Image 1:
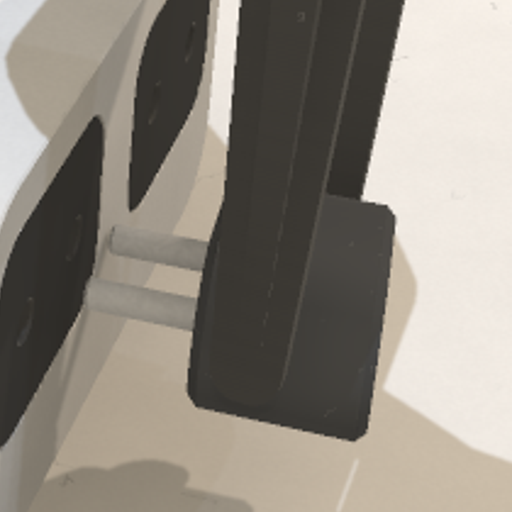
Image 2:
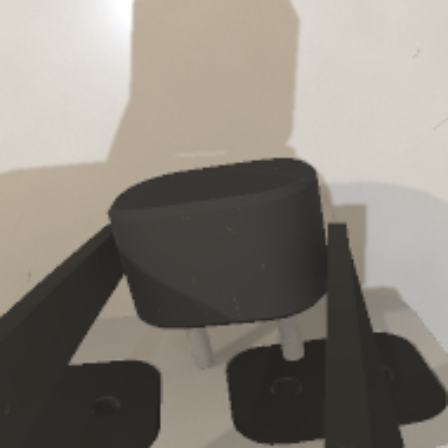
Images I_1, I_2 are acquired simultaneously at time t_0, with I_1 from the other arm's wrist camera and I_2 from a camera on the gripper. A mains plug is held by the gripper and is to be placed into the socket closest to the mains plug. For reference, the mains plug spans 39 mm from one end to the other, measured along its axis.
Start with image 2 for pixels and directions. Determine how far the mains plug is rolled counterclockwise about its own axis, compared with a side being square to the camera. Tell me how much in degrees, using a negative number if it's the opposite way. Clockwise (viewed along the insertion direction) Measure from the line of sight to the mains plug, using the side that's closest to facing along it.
-14.9
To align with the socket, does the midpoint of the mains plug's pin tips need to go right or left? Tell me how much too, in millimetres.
Right, 17 mm
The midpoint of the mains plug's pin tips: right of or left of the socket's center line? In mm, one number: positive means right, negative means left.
-17
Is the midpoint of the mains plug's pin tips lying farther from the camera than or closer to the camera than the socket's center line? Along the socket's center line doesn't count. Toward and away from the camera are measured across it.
Farther
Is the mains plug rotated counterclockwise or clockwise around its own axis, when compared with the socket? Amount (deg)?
Clockwise, 13.5°
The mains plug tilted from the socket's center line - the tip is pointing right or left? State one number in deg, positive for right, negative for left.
7.0
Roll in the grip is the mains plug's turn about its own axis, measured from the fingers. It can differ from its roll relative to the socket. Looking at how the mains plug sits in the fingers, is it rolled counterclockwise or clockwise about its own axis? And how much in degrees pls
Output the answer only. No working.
Counterclockwise, 0.1°
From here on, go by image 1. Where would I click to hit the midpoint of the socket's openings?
(50, 278)
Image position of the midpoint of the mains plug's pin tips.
(98, 264)
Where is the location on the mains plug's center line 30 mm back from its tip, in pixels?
(317, 308)
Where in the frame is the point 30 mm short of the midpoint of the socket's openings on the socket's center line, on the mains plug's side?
(276, 343)
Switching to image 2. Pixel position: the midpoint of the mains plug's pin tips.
(249, 360)
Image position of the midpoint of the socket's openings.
(332, 380)
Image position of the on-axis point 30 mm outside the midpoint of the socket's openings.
(332, 240)
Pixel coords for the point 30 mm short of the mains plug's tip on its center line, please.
(218, 225)
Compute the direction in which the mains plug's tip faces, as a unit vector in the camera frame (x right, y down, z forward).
[0.12, 0.90, 0.41]
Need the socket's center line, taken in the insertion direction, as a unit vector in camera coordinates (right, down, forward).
[0.00, 0.92, 0.39]
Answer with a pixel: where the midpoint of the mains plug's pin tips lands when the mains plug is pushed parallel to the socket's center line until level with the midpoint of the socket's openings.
(249, 367)
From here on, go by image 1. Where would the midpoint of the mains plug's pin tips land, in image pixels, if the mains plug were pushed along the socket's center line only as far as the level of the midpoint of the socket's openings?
(86, 261)
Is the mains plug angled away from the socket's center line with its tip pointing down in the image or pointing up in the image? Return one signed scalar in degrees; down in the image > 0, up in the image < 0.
4.3
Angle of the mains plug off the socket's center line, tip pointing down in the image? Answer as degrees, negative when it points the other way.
4.3
